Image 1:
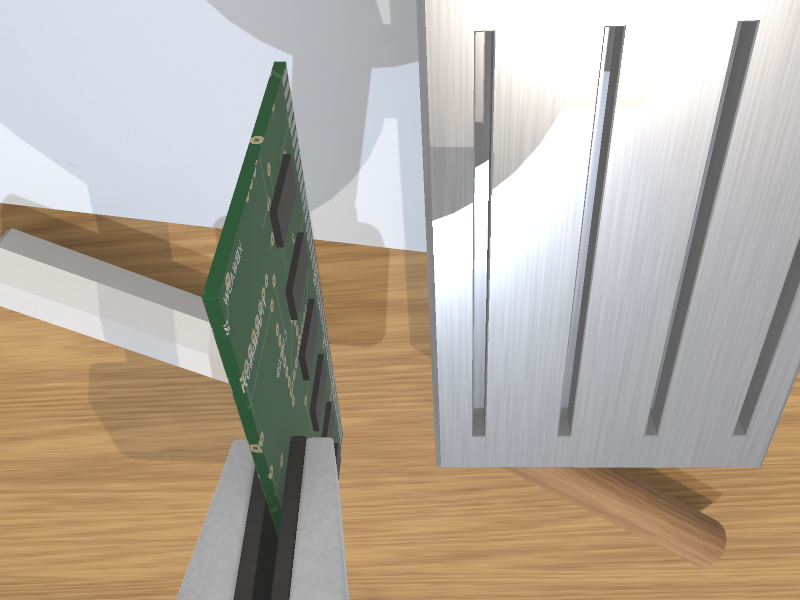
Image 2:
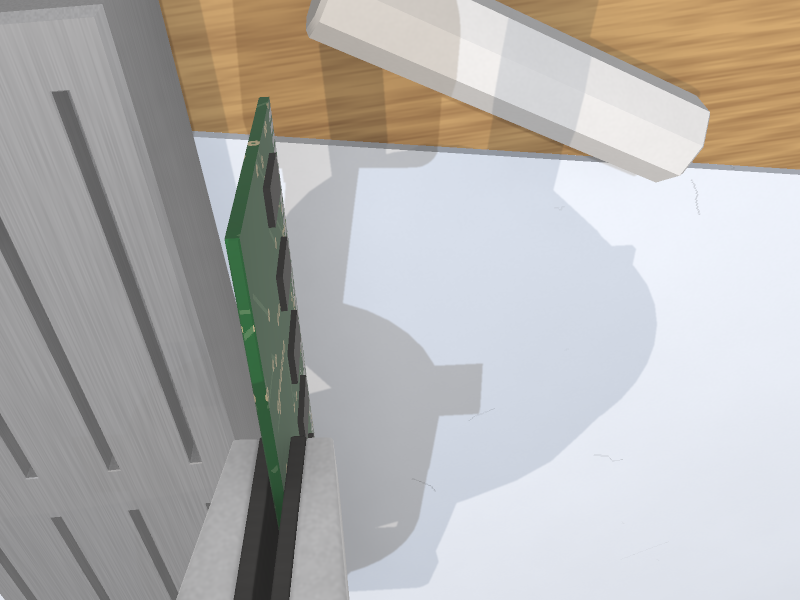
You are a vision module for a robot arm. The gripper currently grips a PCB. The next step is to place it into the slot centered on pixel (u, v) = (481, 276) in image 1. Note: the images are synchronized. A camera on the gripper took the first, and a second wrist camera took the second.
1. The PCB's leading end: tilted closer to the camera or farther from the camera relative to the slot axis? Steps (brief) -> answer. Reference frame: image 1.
If it were straight, the PCB would be seen about 40° from end-on
It's seen about 47° from end-on
Its rear end leans 47 - 40 = 7° farther from the camera, so its leading end points closer to the camera
Final answer: closer

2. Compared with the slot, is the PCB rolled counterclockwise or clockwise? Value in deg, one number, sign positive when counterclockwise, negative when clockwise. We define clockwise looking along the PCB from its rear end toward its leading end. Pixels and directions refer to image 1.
-2
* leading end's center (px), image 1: (316, 290)
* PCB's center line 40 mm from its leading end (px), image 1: (283, 492)
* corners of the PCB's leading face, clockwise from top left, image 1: (276, 75), (288, 75), (342, 426), (334, 426)
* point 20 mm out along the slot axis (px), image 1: (485, 352)
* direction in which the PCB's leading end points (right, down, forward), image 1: [0.05, -0.72, 0.69]
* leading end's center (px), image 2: (296, 330)
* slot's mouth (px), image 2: (141, 314)
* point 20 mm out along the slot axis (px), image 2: (119, 392)
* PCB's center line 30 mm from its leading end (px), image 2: (288, 446)
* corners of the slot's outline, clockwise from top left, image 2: (53, 100), (71, 99), (200, 459), (188, 460)
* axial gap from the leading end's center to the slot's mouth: 6.0 mm
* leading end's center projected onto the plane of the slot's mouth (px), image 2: (297, 309)
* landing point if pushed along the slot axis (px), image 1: (321, 269)
